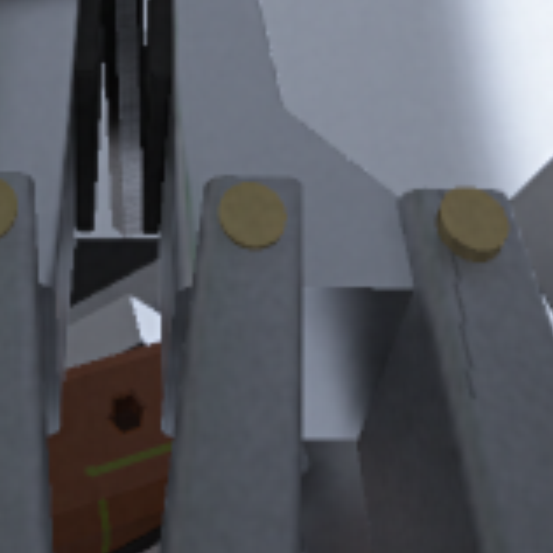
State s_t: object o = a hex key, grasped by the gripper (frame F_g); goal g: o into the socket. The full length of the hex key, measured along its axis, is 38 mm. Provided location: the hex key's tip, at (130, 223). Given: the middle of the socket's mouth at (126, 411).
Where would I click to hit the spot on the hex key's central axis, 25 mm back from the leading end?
(123, 38)
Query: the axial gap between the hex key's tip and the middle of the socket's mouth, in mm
40.1 mm
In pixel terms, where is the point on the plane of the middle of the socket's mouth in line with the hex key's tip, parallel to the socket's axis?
(121, 394)
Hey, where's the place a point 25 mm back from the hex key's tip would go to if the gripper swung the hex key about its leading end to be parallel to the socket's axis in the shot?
(137, 72)
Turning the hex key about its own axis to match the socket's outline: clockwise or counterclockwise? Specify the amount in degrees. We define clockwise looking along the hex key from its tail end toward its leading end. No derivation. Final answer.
counterclockwise, 2°
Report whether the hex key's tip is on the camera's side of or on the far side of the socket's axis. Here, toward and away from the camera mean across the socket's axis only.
far side
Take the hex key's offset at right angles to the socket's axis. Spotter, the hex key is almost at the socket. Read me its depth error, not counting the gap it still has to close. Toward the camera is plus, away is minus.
-2.0 mm
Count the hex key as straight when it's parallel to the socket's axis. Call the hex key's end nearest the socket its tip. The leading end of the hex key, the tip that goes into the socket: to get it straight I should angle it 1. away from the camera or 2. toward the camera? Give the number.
1
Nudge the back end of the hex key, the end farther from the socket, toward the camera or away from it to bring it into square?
Toward the camera
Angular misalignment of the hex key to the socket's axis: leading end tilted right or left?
right
